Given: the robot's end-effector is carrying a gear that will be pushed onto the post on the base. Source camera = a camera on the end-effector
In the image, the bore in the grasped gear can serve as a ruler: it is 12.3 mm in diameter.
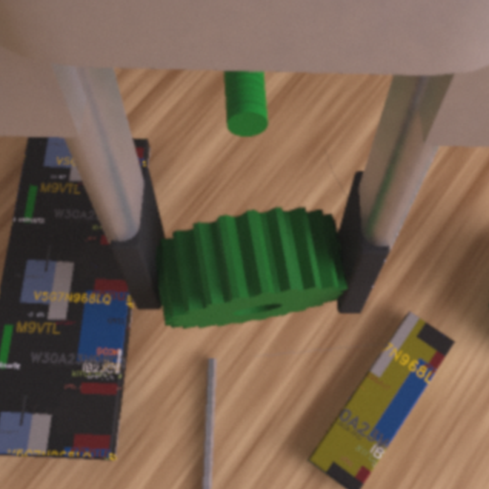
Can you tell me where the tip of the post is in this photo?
(247, 125)
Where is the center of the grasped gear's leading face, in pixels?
(244, 238)
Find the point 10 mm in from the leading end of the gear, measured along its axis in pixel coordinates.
(251, 278)
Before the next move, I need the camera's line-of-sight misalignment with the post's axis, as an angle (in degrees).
55
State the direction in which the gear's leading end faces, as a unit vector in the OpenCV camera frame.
[-0.18, -0.97, 0.15]
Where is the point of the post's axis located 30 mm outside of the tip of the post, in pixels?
(254, 223)
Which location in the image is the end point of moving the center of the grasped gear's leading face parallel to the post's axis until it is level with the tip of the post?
(236, 108)
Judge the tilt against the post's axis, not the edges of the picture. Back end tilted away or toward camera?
away
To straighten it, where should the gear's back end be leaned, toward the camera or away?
It should be leaned toward the camera.
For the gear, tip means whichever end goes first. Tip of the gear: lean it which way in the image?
Right
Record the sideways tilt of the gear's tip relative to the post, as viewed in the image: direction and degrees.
Left, 6°
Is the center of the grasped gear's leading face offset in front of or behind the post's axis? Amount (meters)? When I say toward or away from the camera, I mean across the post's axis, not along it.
0.0075 m in front
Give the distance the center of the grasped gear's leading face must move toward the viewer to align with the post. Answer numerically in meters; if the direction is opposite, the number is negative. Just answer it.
-0.0075
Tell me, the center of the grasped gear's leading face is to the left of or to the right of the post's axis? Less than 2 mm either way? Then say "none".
Left
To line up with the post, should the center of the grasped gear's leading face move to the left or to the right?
Right
